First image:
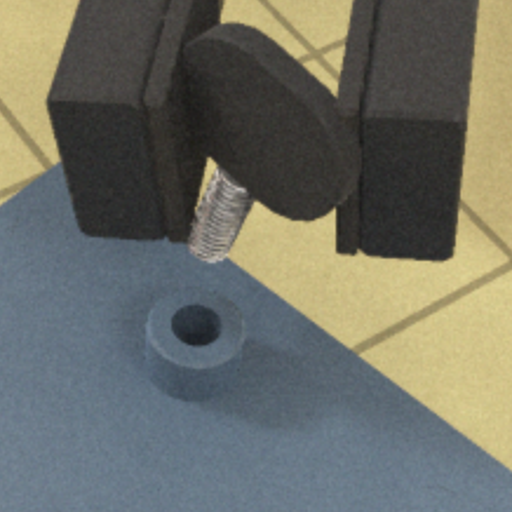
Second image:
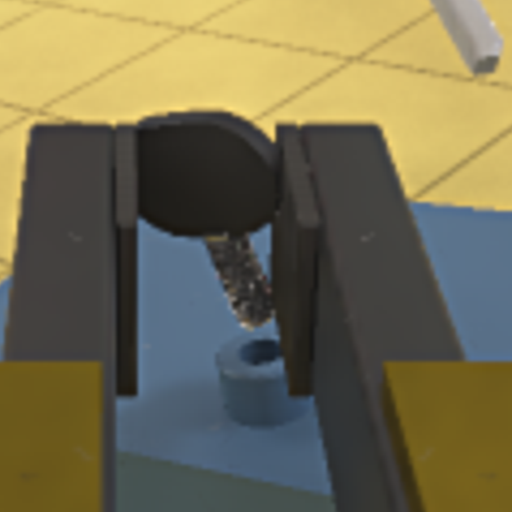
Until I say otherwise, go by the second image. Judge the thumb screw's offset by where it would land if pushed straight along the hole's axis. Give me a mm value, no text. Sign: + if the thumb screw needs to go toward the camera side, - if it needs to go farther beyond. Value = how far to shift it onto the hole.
-5.0
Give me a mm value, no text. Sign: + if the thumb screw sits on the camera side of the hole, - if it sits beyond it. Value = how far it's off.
5.0
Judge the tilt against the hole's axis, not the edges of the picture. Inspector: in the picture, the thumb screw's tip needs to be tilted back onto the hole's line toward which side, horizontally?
Left
